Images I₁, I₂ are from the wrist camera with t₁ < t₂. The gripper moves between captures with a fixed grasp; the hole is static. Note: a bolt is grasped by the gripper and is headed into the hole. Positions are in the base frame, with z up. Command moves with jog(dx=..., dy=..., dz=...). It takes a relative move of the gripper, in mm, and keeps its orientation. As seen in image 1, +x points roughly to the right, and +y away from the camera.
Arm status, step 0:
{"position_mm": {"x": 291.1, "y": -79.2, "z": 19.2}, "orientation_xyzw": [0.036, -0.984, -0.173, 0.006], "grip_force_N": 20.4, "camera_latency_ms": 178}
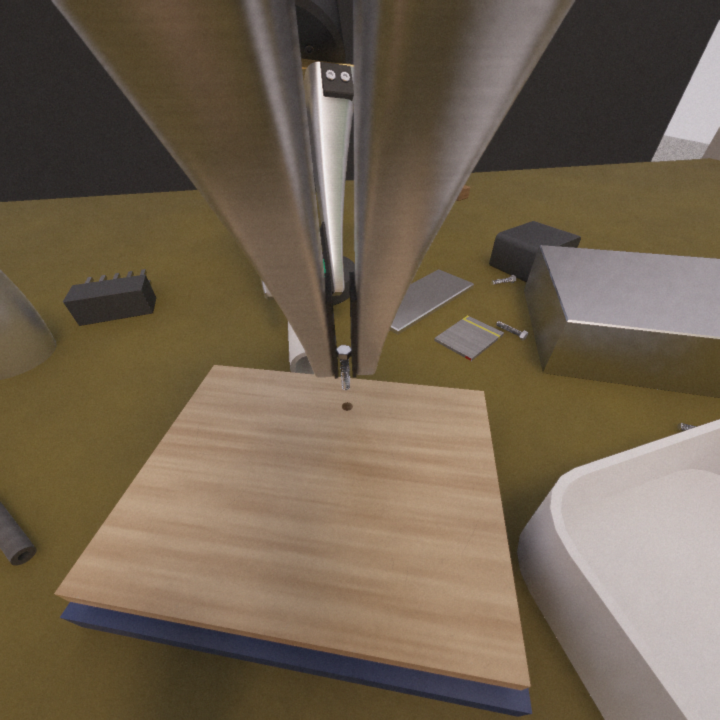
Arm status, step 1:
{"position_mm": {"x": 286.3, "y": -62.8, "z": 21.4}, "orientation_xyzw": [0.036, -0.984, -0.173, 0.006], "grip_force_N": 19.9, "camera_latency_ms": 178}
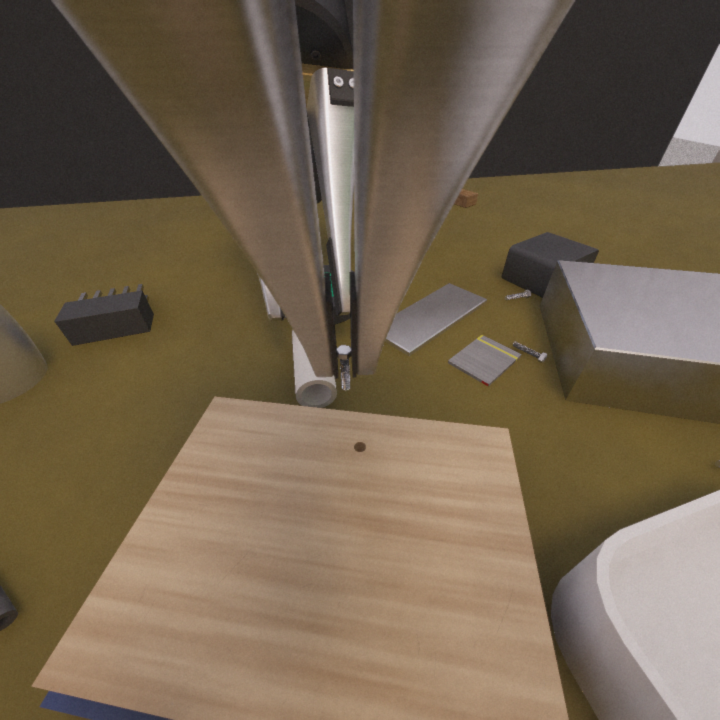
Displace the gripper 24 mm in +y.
jog(dx=0.0, dy=24.0, dz=0.0)

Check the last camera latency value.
178 ms
